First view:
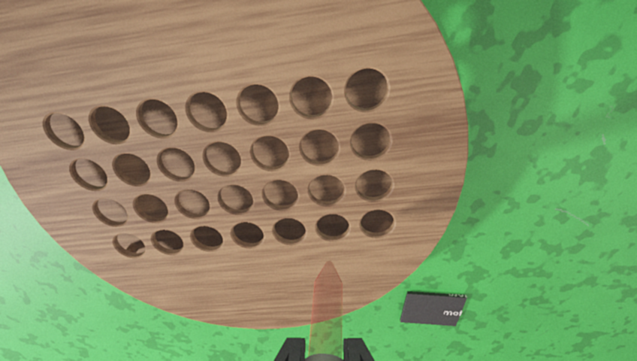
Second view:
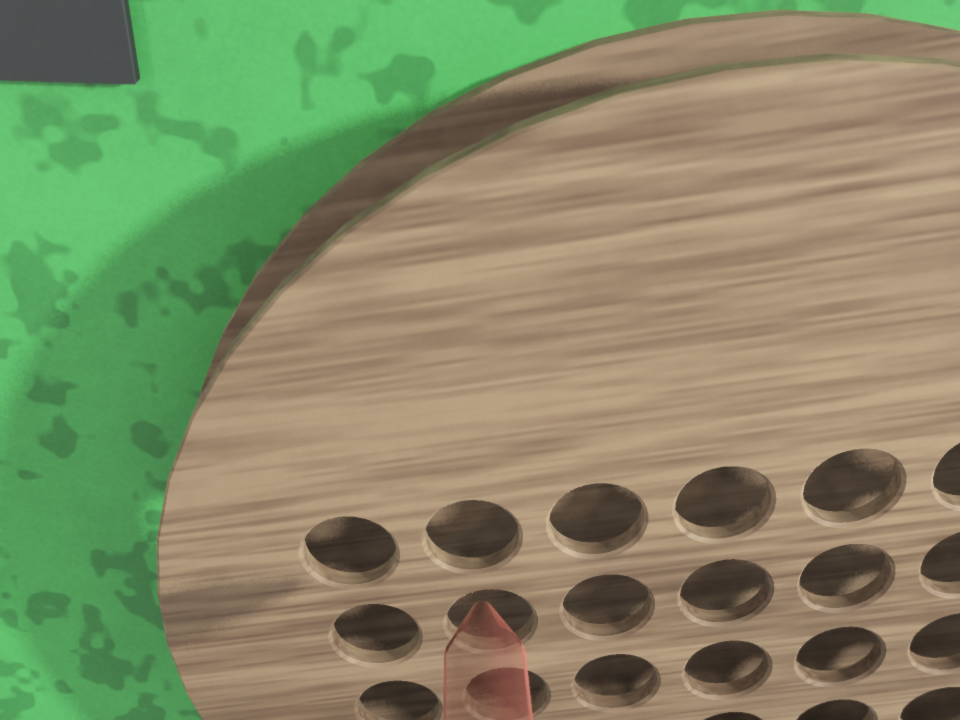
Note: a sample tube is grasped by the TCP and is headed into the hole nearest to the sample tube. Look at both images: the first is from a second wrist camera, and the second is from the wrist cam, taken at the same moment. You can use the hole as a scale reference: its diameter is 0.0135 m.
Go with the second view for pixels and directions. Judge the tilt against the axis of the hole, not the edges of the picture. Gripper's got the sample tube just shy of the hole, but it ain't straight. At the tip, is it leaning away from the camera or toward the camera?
Away

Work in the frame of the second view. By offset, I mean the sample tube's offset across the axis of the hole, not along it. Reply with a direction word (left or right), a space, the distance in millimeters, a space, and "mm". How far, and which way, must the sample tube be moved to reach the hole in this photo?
left 1 mm

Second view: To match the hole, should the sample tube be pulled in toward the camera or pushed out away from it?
Pushed out

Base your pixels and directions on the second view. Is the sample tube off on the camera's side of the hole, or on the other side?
the camera's side
